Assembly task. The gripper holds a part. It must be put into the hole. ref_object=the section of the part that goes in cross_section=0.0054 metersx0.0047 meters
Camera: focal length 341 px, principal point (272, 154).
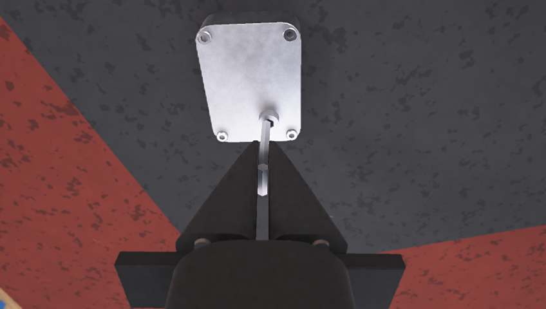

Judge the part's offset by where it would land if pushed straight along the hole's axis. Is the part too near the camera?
Yes
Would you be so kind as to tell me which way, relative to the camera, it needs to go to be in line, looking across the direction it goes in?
Away from the camera
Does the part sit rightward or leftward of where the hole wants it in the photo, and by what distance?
Leftward, 1.3 mm
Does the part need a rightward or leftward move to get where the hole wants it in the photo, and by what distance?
Rightward, 1.3 mm
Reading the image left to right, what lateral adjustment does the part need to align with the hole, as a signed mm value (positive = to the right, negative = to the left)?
+1.3 mm
